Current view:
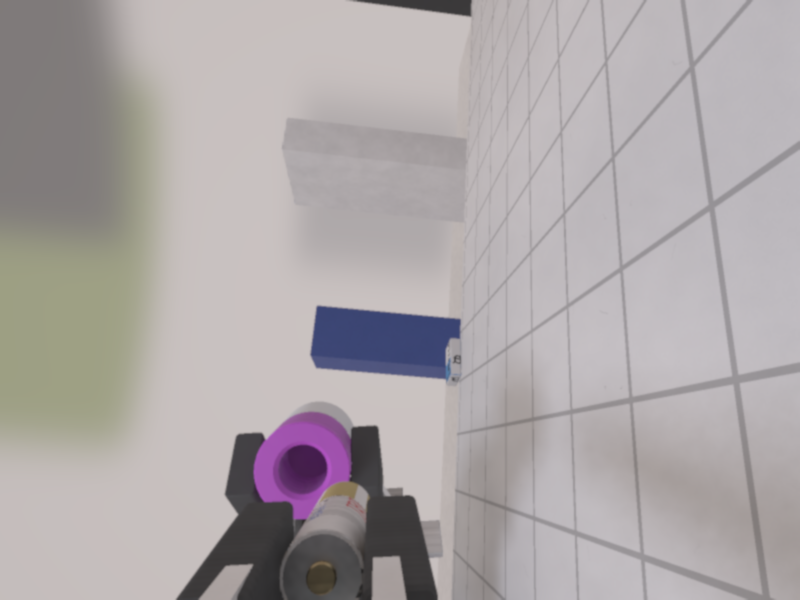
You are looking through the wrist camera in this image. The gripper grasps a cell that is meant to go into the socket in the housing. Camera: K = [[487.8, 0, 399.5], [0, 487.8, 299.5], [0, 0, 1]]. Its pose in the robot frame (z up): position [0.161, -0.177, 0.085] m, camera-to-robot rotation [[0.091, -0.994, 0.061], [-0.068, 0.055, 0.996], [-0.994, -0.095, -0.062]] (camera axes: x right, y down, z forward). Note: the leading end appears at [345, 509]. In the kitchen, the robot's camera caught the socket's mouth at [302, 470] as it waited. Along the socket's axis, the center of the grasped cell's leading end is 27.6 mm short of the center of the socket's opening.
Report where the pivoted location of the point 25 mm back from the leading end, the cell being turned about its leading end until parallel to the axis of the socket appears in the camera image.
[337, 553]

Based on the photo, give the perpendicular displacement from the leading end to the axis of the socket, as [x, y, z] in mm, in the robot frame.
[1.0, 0.3, 15.5]

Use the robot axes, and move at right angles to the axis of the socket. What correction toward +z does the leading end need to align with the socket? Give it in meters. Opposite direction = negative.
0.0155

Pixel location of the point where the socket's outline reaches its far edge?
[294, 494]

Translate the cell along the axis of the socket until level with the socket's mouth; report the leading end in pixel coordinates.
[350, 477]

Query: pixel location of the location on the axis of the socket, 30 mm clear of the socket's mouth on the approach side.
[285, 504]

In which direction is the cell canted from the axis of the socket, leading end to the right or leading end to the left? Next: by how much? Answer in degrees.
3° right

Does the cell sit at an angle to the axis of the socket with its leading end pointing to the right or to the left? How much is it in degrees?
3° right

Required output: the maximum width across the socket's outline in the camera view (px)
51

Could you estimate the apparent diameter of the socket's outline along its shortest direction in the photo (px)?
49

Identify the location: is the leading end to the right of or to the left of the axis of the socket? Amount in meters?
0.0153 m right

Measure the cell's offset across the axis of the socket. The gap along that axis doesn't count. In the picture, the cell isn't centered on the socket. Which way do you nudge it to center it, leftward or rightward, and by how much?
Leftward, 15.3 mm

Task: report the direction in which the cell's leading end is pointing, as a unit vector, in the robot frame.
[-0.14, 0.99, -0.05]

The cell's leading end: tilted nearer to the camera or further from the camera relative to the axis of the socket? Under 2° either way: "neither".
further
